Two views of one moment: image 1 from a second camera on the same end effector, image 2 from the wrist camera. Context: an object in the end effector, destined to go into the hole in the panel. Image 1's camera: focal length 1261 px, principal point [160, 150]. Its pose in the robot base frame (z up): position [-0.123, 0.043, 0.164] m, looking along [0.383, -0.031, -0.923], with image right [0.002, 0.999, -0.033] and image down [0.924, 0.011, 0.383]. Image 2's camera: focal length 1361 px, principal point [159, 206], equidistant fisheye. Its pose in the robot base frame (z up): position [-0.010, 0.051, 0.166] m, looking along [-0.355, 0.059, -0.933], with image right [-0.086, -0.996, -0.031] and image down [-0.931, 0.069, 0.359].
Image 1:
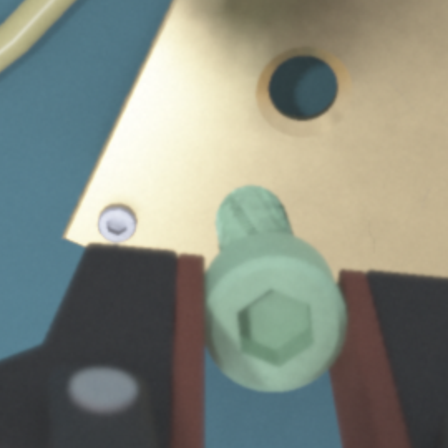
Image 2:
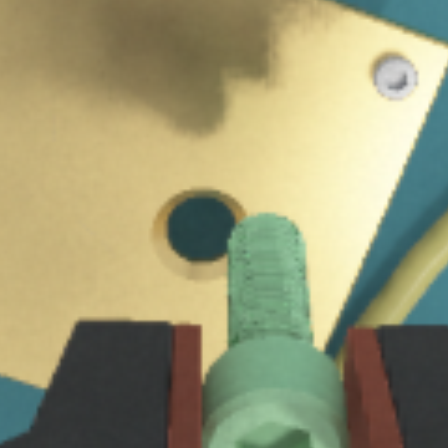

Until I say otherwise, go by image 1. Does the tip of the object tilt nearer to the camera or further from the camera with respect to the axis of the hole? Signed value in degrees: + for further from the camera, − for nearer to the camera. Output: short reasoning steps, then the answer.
If it were straight, the object would be seen about 26° from end-on
It's seen about 17° from end-on
Its rear end leans 26 - 17 = 9° nearer to the camera, so its tip points further from the camera
Final answer: 9
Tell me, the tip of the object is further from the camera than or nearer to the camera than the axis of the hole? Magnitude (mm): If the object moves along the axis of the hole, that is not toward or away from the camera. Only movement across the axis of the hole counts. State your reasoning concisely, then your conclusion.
Image 1: tip at [250, 218], hole at [304, 92]
Image 2: tip at [266, 244], hole at [202, 235]
Let g be the gap along the axis, d the offset away from image 1's camera, and s the offset to the right in image 1
s ≈ -8.2 mm
In image 1 it looks 12.3 mm out along the axis: 0.35 g + 0.93 d + 0.07 s = 12.3
In image 2 it looks 0.9 mm out along the axis: 0.38 g - 0.9 d + 0.22 s = 0.9
Solving: g = 21.1 mm, d = 5.9 mm
Final answer: Further, 5.9 mm
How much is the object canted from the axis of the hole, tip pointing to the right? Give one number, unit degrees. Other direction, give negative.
-3
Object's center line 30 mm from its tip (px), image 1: [272, 317]
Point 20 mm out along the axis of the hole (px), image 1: [317, 155]
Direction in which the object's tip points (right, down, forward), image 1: [0.01, -0.23, 0.97]
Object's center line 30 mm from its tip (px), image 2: [274, 433]
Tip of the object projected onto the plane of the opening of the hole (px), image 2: [258, 174]
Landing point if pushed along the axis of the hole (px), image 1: [245, 145]
